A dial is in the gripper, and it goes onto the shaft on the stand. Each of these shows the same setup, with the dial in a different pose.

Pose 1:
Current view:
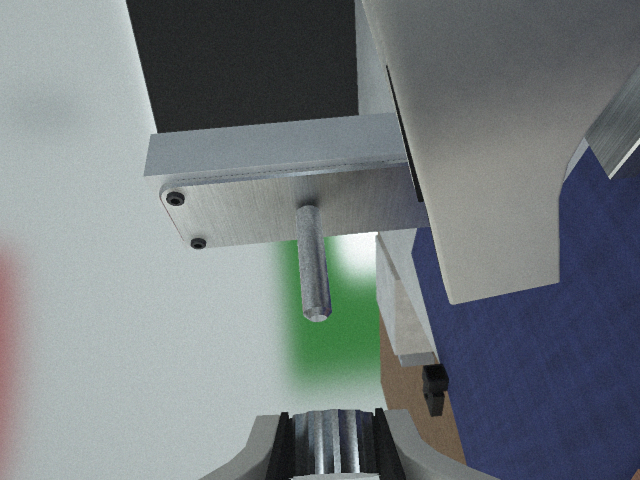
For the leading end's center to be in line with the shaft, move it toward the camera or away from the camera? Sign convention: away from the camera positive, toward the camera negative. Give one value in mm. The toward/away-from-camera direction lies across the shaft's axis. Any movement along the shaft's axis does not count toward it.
-2
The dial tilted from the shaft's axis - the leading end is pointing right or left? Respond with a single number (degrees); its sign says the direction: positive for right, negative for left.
3
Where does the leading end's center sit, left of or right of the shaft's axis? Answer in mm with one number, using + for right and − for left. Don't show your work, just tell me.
1
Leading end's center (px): (332, 417)
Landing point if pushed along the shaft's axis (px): (322, 321)
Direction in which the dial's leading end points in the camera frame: [-0.03, -0.84, 0.54]

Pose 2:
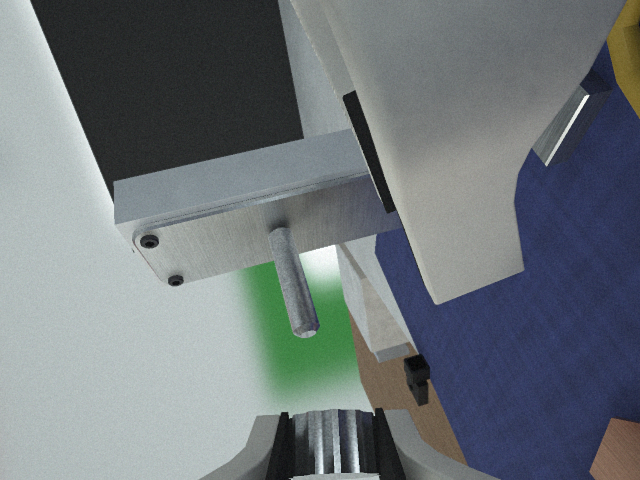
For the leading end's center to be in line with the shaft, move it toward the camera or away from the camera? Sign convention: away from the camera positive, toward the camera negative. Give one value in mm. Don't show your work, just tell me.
5
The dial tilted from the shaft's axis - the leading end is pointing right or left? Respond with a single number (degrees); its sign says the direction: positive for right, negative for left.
14
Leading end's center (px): (332, 417)
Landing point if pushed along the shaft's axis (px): (306, 327)
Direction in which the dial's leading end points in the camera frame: [-0.03, -0.84, 0.54]
